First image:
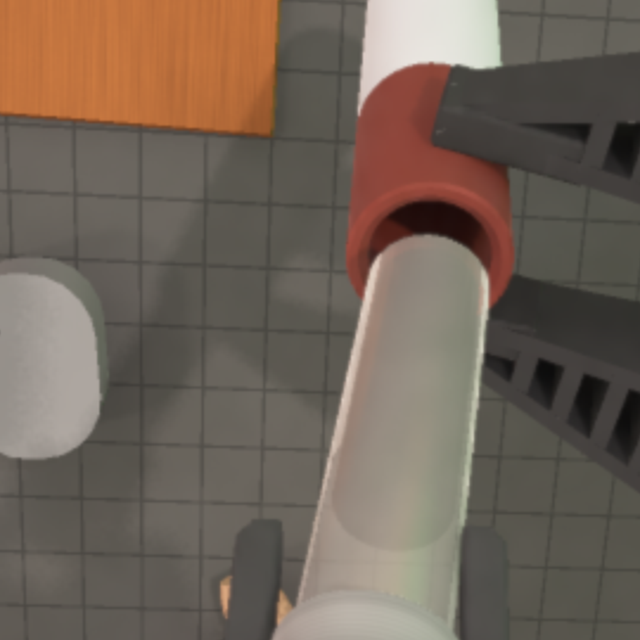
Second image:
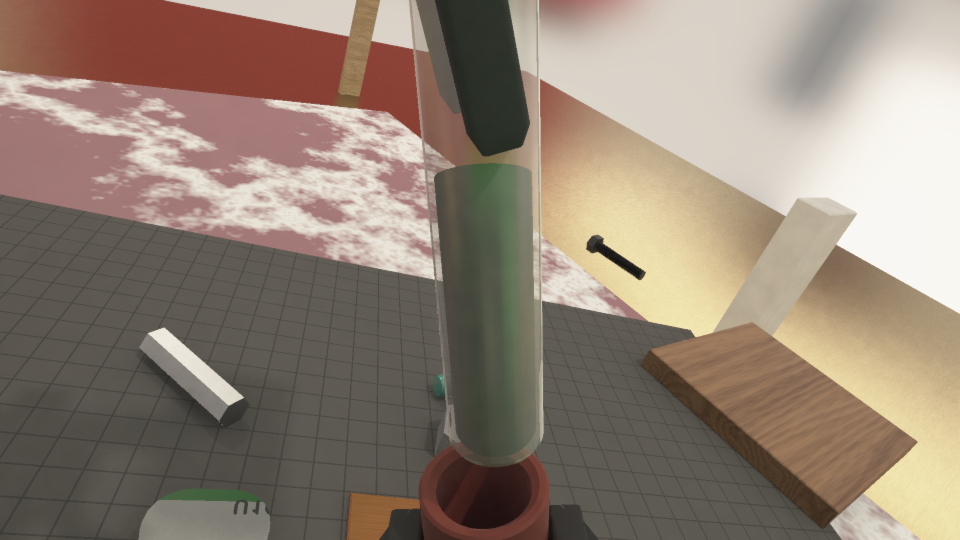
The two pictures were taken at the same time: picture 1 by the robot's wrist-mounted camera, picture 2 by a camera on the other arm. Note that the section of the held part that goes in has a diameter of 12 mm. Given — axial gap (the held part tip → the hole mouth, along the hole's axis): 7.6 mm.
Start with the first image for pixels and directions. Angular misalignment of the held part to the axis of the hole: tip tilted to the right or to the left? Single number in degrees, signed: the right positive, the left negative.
+5
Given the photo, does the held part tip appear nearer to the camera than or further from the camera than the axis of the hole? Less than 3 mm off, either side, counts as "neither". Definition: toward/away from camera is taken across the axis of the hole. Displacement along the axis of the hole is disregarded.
neither
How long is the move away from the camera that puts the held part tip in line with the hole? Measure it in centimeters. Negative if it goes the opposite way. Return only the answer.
+0.20
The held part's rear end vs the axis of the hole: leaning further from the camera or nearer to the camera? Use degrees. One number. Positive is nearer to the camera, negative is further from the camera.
0
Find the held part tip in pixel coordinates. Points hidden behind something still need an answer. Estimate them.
[429, 284]
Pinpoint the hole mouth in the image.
[429, 261]
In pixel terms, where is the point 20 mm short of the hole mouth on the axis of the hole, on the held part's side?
[428, 373]
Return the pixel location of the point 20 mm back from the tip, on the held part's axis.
[409, 403]
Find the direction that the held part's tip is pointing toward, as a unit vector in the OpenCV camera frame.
[0.11, -0.68, 0.73]
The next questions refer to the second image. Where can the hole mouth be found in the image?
[483, 482]
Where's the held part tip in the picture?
[496, 437]
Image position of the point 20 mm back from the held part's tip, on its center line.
[489, 296]
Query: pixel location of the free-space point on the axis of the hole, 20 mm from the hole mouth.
[477, 361]
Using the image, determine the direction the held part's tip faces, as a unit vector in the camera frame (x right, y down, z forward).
[0.05, 0.91, 0.41]
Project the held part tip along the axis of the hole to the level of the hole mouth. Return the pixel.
[497, 479]
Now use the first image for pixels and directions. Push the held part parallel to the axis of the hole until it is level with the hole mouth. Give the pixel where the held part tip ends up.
[429, 244]
